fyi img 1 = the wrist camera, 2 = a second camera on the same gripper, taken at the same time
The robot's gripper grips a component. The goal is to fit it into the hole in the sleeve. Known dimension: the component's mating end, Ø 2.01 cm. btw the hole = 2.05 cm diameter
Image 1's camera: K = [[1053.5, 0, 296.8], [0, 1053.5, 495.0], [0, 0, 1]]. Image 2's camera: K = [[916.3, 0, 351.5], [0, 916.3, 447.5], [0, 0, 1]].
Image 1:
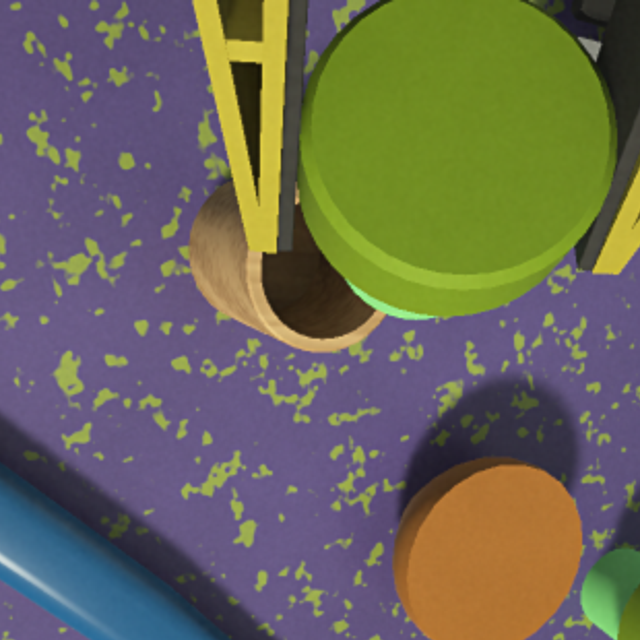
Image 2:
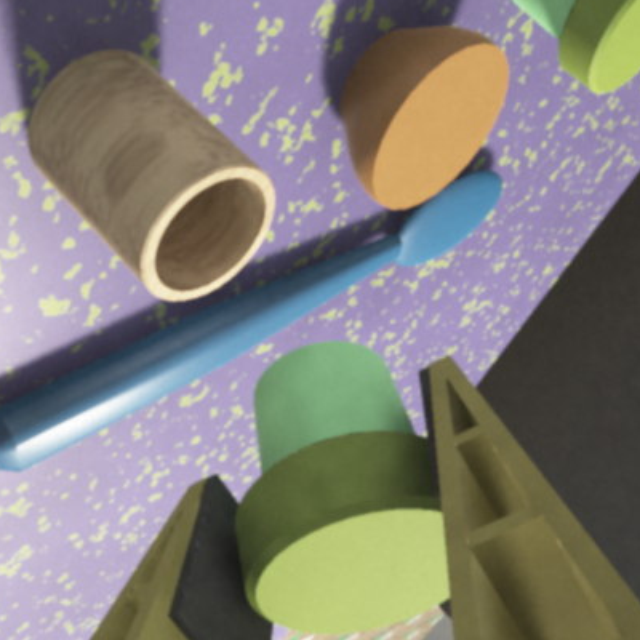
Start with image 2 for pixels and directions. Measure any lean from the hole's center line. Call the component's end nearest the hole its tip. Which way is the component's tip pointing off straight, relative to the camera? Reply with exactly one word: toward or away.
away

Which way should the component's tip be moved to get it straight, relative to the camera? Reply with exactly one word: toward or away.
toward

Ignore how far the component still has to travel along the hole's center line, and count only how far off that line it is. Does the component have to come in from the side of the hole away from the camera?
No

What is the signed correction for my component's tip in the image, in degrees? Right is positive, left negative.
-21.6°

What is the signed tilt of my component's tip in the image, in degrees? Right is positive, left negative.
21.6°

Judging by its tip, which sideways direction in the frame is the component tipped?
Right

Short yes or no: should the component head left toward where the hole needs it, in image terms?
No
